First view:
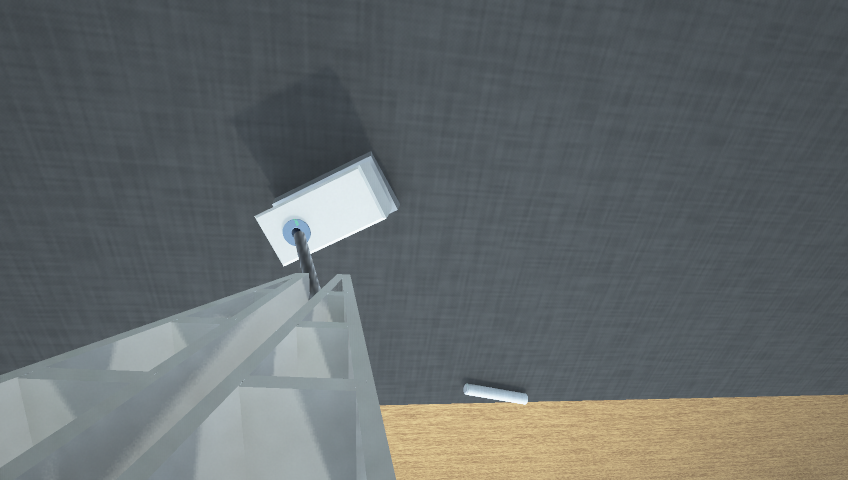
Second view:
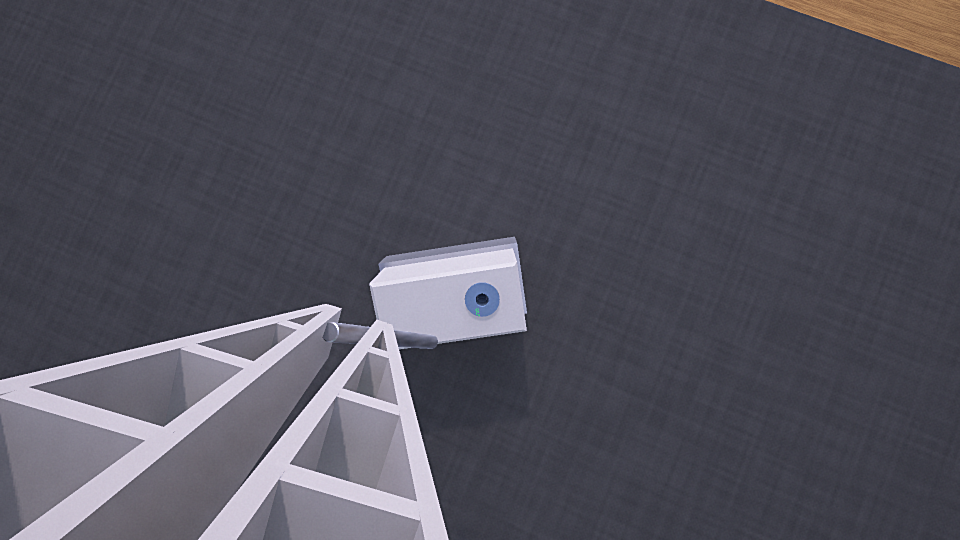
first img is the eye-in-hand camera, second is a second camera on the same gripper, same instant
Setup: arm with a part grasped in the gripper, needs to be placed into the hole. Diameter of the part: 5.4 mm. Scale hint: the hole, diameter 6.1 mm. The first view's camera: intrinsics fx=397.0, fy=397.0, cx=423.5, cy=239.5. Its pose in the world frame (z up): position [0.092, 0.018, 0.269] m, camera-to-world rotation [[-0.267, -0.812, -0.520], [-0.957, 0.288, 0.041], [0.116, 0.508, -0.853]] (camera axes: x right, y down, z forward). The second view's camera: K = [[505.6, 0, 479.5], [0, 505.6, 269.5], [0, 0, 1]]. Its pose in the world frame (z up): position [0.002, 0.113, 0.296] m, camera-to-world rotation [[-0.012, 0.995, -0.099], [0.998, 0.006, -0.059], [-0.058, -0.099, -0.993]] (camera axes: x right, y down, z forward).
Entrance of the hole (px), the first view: (296, 232)
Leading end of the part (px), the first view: (299, 235)
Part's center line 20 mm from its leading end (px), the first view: (304, 257)
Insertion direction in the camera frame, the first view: [0.02, -0.25, 0.97]
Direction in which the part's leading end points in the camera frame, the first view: [-0.37, -0.48, 0.80]
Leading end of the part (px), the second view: (431, 342)
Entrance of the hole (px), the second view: (482, 300)
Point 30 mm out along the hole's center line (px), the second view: (481, 319)
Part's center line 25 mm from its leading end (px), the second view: (403, 339)
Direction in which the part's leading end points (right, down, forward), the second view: [0.31, 0.17, 0.94]
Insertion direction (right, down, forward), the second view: [0.01, -0.21, 0.98]
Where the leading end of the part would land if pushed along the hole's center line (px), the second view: (441, 308)
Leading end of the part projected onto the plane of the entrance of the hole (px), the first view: (324, 217)
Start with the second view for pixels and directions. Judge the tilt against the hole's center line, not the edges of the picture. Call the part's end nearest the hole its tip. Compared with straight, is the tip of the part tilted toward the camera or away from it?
The tip is tilted 20° away from the camera.
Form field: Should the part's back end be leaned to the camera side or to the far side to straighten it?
The back end should be leaned 20° to the far side.
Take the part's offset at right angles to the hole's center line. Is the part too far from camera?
Yes
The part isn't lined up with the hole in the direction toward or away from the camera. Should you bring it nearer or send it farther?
Nearer
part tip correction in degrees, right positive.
-21
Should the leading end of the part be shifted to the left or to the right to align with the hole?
Right
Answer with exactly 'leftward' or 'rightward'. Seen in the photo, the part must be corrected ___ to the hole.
rightward
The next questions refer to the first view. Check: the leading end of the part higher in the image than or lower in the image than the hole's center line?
Higher
